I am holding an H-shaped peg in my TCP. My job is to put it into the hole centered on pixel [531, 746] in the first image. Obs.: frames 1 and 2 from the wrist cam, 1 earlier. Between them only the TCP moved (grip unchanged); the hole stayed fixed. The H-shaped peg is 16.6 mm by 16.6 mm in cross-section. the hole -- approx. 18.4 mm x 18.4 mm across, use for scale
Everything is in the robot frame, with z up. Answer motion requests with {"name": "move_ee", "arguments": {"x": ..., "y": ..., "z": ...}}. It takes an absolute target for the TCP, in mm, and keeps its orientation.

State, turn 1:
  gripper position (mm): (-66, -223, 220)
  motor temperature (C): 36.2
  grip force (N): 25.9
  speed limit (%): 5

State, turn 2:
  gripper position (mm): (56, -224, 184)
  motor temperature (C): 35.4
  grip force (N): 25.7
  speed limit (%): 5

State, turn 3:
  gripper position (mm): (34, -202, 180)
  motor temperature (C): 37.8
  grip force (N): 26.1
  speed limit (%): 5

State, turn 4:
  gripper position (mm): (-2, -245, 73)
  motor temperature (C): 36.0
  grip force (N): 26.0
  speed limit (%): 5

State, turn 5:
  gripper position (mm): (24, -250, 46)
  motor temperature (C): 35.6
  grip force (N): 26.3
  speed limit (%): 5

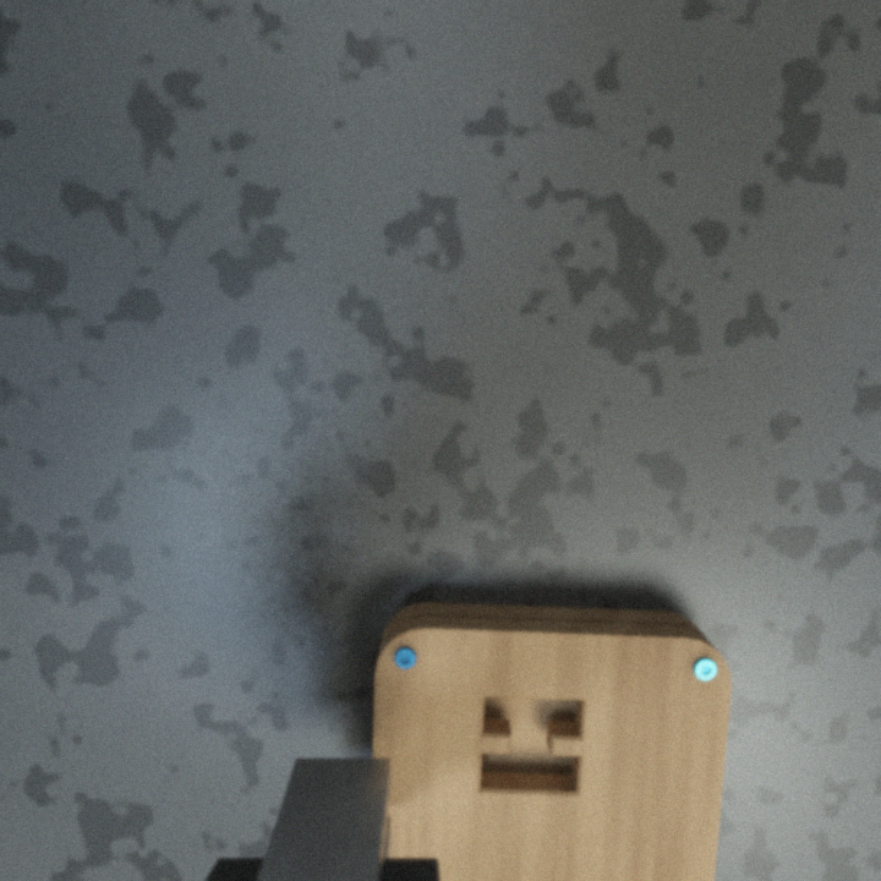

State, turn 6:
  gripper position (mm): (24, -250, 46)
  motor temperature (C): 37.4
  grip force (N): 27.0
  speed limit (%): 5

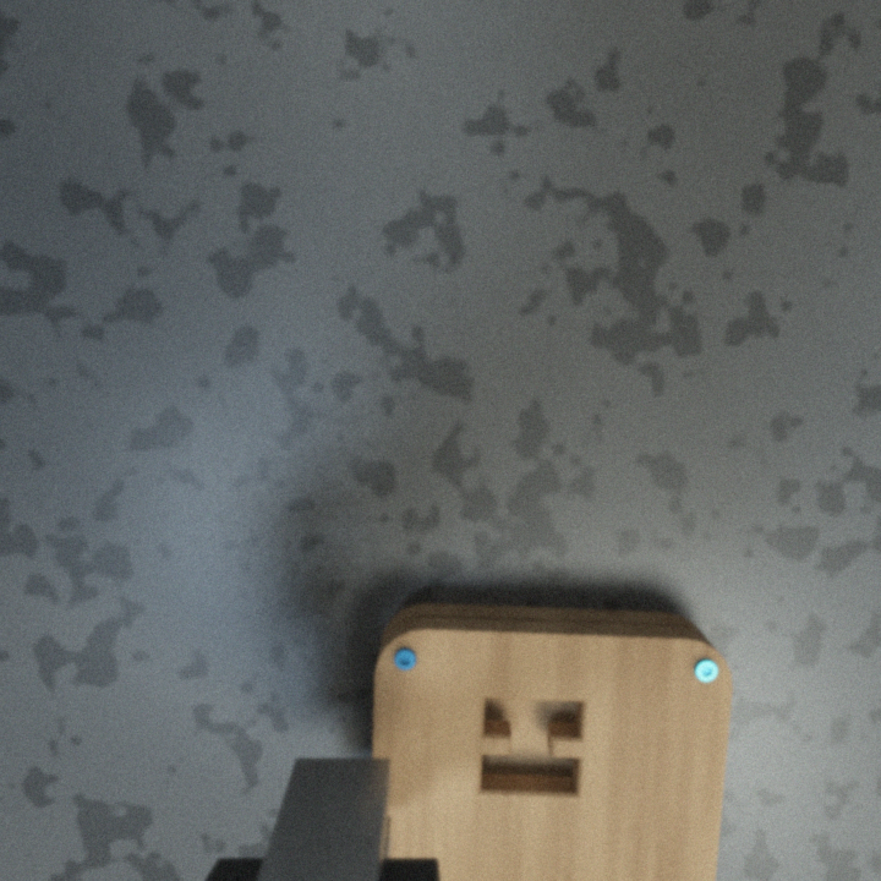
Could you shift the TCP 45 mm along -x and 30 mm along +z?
{"name": "move_ee", "arguments": {"x": -21, "y": -250, "z": 76}}
